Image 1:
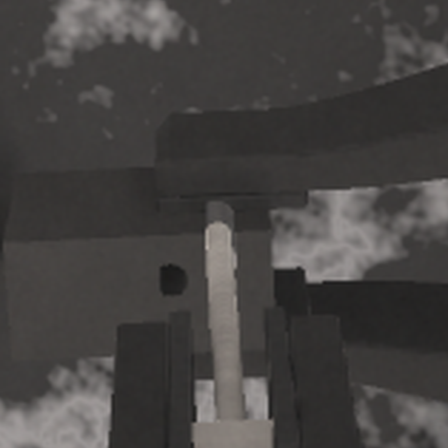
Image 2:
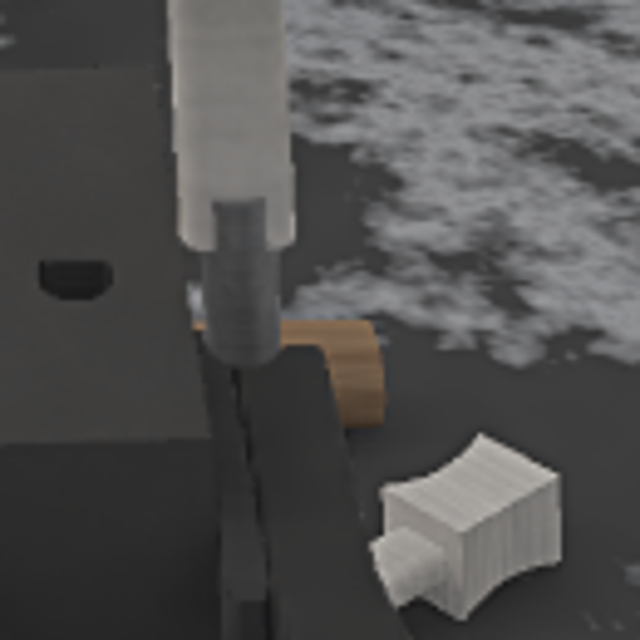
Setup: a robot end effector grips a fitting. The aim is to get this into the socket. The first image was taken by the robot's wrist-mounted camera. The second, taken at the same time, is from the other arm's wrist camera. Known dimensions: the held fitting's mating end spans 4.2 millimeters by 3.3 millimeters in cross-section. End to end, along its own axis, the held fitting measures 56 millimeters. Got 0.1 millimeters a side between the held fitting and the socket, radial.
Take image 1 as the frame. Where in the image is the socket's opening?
(170, 280)
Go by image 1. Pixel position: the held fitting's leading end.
(216, 215)
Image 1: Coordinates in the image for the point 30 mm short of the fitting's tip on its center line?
(228, 384)
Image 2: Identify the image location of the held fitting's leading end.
(243, 341)
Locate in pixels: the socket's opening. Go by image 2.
(75, 274)
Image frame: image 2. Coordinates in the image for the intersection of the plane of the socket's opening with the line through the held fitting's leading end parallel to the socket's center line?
(243, 344)
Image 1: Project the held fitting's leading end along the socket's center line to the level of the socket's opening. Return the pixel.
(216, 214)
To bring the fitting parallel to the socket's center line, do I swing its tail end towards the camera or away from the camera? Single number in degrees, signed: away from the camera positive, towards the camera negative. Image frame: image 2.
1
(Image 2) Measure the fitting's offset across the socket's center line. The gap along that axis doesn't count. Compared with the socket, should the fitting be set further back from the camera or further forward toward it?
Further back
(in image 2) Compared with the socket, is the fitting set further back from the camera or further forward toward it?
Further forward
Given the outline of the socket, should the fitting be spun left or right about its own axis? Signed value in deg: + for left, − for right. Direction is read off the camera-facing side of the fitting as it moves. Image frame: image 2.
0
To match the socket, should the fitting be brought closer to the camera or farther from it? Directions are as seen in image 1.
Farther
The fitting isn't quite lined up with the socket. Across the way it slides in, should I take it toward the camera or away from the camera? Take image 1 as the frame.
away
